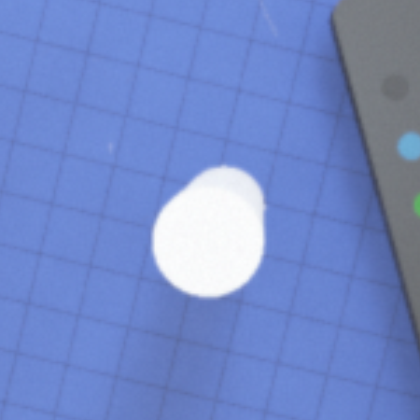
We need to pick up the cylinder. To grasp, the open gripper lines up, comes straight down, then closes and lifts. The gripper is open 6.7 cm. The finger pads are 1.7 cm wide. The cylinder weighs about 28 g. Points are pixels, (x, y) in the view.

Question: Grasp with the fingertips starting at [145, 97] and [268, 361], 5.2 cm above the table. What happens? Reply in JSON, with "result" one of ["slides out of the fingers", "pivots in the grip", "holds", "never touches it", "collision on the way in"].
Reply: {"result": "holds"}
